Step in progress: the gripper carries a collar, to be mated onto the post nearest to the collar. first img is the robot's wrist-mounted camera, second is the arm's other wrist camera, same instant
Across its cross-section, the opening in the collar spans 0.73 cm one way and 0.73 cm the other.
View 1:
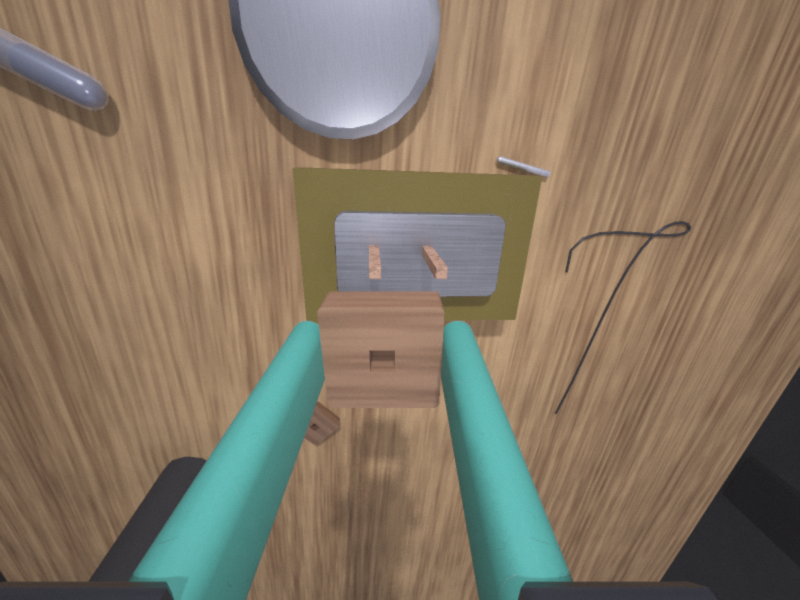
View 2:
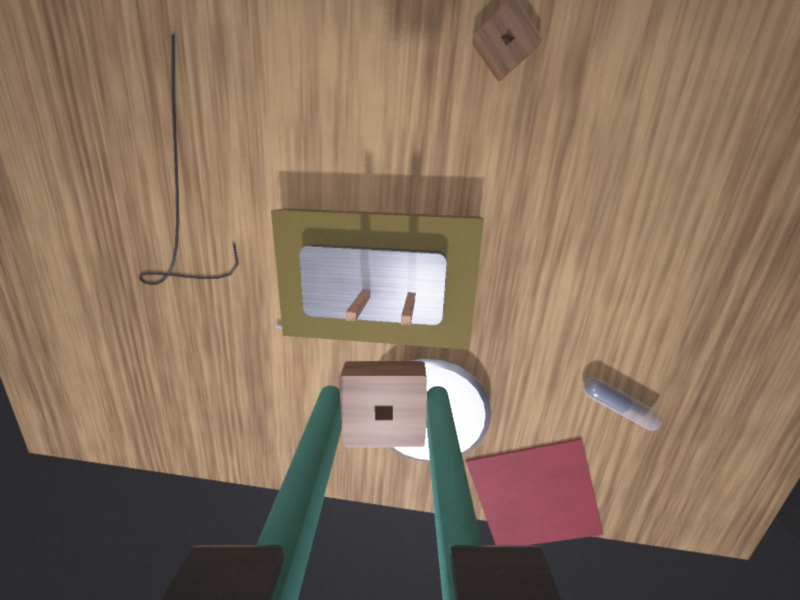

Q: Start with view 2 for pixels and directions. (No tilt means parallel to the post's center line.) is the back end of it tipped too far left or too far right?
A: right
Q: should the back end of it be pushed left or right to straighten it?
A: left
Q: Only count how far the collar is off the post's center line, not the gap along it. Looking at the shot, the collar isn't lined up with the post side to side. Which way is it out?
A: Left
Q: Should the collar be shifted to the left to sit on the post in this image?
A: No
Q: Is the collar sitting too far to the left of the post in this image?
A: Yes
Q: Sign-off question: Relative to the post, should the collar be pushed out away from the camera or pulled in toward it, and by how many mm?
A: In toward the camera, 4 mm
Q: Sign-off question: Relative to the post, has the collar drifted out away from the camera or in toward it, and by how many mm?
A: Out away from the camera, 4 mm
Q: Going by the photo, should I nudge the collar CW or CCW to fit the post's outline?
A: Nudge it 2° CW.
